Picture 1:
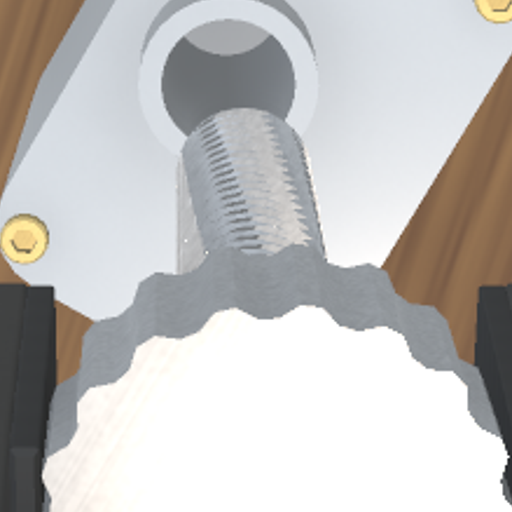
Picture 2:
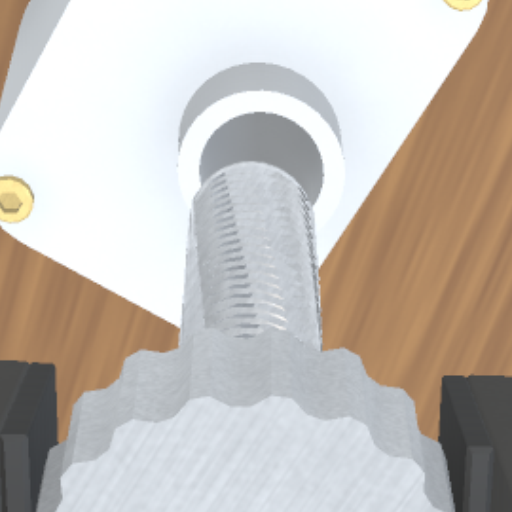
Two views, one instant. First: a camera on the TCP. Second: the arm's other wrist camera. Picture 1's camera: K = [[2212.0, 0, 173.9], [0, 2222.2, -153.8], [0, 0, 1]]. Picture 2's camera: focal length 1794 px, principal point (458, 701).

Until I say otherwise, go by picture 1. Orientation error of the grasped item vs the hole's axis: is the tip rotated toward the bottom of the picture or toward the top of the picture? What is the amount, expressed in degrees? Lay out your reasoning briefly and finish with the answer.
Tip at (243, 169)
50 mm back along its center line: (259, 342)
If it were straight, that would be at (250, 320)
The difference has a component of 21.9 px toward the bottom of the picture
At about 10.09 px/mm, that's 21.9 / 10.09 = 2.2 mm
Its rear end leans asin(2.2 / 50) = 3° that way, so its tip points toward the top of the picture
Answer: 3° up
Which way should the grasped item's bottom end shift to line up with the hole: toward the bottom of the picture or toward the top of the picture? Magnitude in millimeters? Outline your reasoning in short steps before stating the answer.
Tip at (243, 169), hole at (228, 85)
Gap along the axis ≈ 24.4 mm
Pushed straight in, it lands at (240, 114)
Its miss has a component of 29.6 px toward the bottom of the picture
Scale that way ≈ 7.61 px/mm
Offset = 29.6 / 7.61 = 3.9 mm
Answer: 3.9 mm up
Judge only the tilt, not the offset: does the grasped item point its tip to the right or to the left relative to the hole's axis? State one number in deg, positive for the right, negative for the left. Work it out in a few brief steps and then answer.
Tip at (243, 169)
50 mm back along its center line: (259, 342)
If it were straight, that would be at (250, 320)
The difference has a component of 9.5 px to the right
At about 10.48 px/mm, that's 9.5 / 10.48 = 0.9 mm
Its rear end leans asin(0.9 / 50) = 1° that way, so its tip points to the left
Answer: -1
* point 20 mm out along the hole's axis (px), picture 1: (229, 126)
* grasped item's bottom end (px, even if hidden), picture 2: (252, 219)
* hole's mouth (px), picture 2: (261, 173)
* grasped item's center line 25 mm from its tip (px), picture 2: (251, 300)
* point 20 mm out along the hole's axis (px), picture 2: (264, 233)
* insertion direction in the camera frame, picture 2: [-0.10, -0.62, 0.77]
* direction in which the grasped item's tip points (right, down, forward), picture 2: [-0.09, -0.59, 0.80]
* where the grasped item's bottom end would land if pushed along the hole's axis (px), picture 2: (250, 145)
